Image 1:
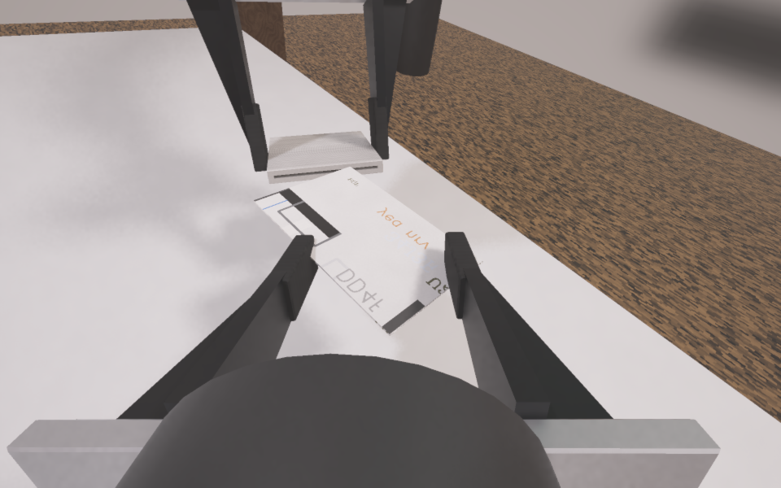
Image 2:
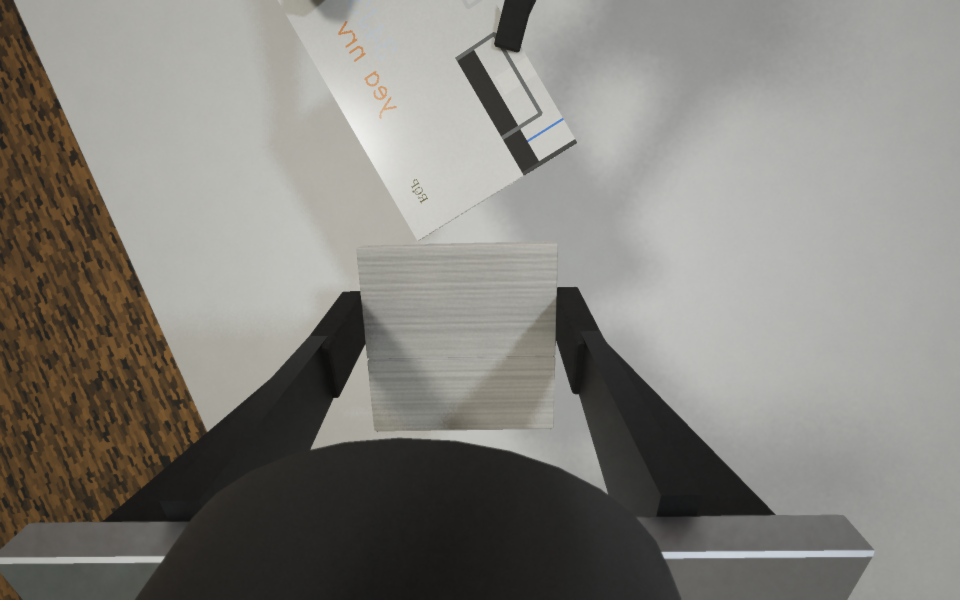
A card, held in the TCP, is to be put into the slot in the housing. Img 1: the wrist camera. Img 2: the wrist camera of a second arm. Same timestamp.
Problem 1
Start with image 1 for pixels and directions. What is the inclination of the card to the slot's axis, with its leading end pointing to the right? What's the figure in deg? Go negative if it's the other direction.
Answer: -27
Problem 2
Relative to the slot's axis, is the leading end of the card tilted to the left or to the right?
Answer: Left
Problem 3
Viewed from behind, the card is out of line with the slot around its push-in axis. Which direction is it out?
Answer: Clockwise
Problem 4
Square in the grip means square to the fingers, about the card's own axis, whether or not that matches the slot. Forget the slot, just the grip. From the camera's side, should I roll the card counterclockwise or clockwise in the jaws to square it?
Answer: counterclockwise
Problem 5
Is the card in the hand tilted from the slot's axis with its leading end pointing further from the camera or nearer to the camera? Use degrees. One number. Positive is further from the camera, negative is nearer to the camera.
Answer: -17
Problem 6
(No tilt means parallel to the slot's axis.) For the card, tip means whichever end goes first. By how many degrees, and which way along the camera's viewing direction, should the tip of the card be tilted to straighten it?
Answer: 17° away from the camera
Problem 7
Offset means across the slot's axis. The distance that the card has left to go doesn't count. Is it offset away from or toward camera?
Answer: Toward
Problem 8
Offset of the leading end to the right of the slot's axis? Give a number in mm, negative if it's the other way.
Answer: -11.6
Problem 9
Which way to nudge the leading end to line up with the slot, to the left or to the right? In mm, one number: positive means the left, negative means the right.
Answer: -11.6
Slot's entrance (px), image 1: (327, 171)
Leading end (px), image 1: (306, 182)
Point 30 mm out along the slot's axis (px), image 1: (335, 195)
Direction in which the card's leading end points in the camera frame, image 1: [-0.69, -0.56, 0.46]
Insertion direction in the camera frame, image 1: [-0.26, -0.53, 0.81]
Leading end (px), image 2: (495, 193)
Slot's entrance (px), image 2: (457, 244)
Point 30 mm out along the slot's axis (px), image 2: (453, 139)
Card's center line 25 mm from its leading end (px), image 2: (452, 119)
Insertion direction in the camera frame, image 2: [0.02, 0.97, 0.25]
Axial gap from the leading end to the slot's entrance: 14.8 mm
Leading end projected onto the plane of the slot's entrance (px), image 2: (496, 244)
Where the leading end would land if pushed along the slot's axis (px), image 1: (304, 171)
